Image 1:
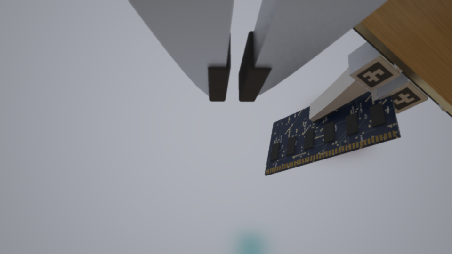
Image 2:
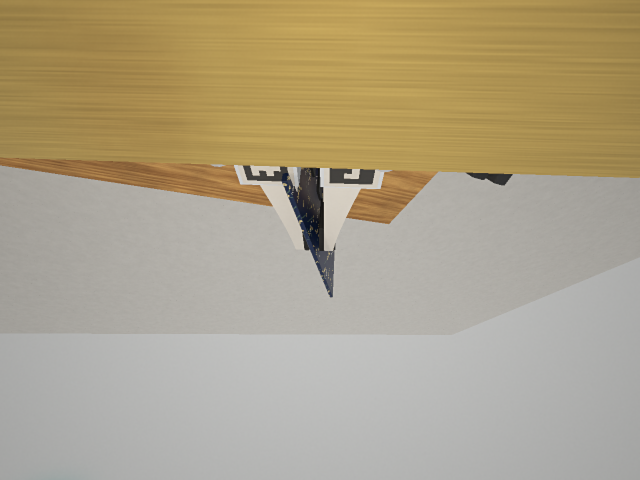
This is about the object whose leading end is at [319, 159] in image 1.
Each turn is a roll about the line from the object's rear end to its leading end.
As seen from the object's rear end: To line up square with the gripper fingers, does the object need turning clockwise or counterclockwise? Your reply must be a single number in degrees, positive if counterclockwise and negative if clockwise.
-9
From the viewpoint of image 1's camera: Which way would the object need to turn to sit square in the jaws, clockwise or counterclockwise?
counterclockwise
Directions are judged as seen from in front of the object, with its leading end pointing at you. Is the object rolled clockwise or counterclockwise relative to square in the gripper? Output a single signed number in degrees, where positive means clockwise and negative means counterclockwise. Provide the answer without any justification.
9
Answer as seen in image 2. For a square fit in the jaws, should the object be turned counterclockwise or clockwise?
clockwise
